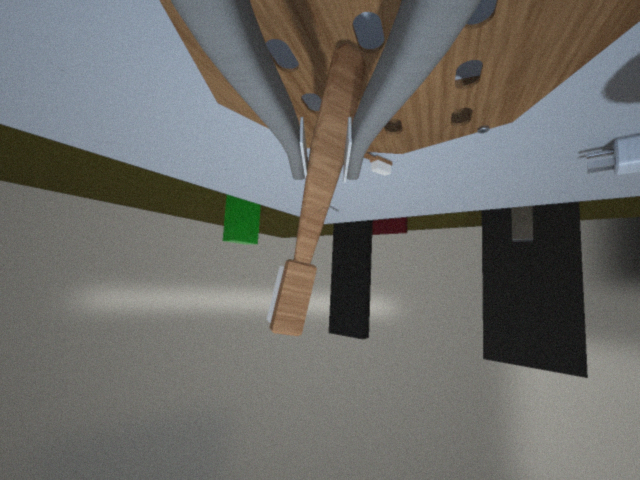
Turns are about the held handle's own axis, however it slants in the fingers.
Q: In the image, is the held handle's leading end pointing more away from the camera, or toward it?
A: away

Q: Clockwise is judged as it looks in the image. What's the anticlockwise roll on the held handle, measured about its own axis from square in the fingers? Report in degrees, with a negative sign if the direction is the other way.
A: -26

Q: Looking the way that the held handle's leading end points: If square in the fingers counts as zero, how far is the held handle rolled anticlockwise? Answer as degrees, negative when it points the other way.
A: -26

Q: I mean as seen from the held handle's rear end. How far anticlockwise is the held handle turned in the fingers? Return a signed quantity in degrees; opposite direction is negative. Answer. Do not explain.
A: -26
